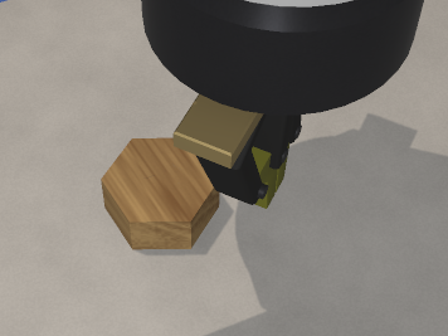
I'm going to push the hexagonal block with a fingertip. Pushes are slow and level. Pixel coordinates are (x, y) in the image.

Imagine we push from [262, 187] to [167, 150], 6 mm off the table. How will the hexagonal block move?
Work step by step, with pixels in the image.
In the image, it goes mostly left.
The center of mass is at [161, 193].
The push's line passes above the center of mass.
Pushing left, above the center of mass, turns it counterclockwise.
Answer: It slides, and turns counterclockwise by about 45° (seen from above).
